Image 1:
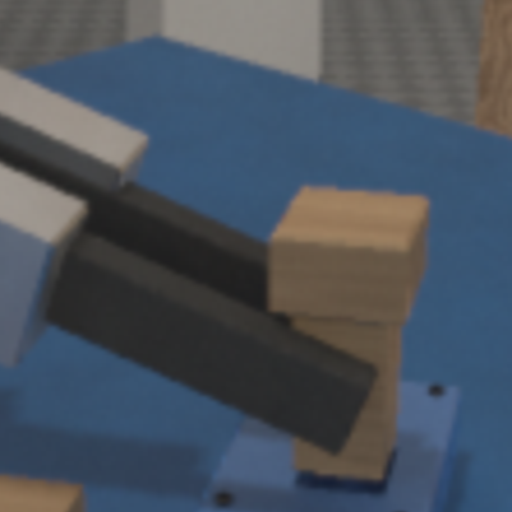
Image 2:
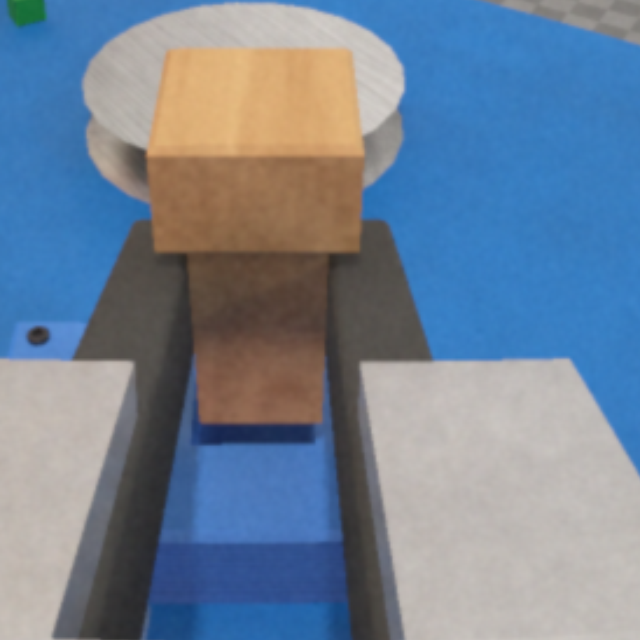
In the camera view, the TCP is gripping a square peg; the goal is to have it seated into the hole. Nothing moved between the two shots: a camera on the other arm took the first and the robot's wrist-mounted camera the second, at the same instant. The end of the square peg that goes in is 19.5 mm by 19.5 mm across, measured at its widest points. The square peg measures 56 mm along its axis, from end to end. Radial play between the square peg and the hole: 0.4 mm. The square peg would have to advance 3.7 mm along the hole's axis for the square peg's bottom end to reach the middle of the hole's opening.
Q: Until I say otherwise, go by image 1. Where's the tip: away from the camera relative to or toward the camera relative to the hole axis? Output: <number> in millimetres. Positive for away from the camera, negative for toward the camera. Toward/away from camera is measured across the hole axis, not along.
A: -1.5
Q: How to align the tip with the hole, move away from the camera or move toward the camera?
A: away
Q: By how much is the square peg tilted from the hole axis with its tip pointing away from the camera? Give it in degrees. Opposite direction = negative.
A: 0
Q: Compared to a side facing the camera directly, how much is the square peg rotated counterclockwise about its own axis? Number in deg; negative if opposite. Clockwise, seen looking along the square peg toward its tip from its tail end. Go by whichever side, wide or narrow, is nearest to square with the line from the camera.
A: -10
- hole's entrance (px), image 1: x=346, y=467
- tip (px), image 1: x=345, y=456
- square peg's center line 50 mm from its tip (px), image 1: x=351, y=241
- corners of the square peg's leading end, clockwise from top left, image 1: x=315, y=433, x=390, y=441, x=377, y=480, x=299, y=471
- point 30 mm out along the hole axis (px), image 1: x=349, y=344
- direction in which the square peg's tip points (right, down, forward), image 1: [0.00, 0.84, 0.54]
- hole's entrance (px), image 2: x=253, y=399
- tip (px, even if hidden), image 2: x=261, y=384
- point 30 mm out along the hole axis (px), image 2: x=249, y=262
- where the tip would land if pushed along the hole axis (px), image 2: x=262, y=399
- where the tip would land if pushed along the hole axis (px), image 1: x=345, y=471
